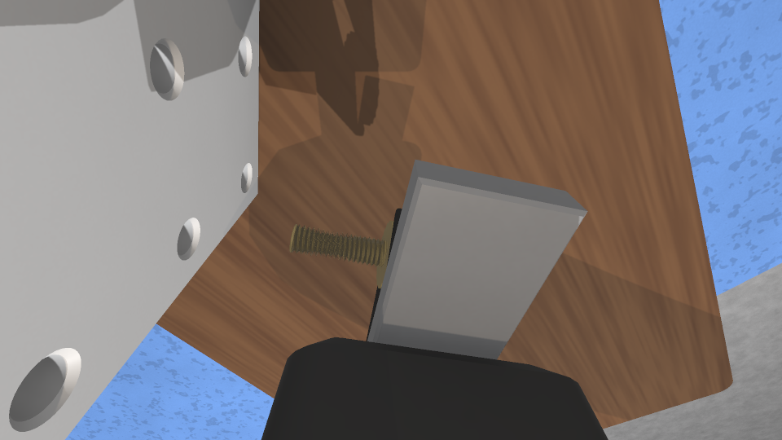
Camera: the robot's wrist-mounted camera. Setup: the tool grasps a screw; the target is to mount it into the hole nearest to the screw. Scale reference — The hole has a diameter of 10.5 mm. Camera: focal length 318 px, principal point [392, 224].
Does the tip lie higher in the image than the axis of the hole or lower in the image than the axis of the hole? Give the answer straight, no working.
higher

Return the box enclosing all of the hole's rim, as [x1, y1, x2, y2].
[179, 222, 198, 256]

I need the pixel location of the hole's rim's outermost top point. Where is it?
[193, 222]

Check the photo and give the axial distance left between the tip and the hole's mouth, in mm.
28.7 mm

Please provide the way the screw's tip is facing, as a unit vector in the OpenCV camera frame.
[-0.97, -0.19, -0.18]

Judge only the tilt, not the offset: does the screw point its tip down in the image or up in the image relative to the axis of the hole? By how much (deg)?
0°

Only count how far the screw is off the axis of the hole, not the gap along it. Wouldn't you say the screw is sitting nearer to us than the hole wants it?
No

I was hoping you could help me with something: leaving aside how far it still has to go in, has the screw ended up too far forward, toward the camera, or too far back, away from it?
back

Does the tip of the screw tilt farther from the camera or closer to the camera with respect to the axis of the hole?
closer

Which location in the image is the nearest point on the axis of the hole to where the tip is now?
[286, 254]

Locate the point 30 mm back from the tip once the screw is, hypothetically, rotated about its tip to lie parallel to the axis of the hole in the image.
[380, 252]

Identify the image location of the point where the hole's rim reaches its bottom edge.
[185, 256]

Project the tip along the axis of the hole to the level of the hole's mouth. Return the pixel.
[202, 222]

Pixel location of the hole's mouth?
[189, 238]

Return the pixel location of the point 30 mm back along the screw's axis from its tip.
[379, 253]

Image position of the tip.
[292, 237]

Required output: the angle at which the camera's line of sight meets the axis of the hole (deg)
66°
